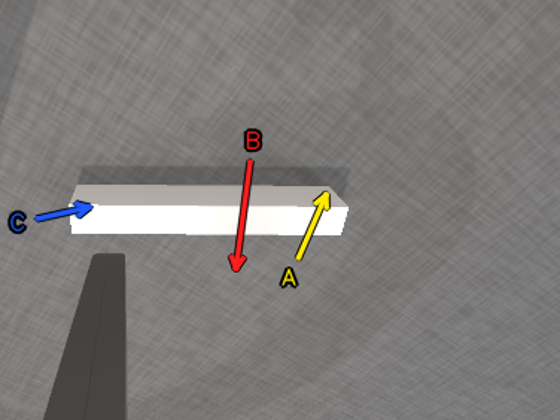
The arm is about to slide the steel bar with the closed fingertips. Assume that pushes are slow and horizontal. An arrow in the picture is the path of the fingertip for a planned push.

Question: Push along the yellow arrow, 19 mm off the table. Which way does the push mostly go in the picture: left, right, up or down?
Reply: up

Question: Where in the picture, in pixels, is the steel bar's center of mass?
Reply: [204, 209]

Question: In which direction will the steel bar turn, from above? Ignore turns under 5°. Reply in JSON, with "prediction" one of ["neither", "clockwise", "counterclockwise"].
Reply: {"prediction": "counterclockwise"}
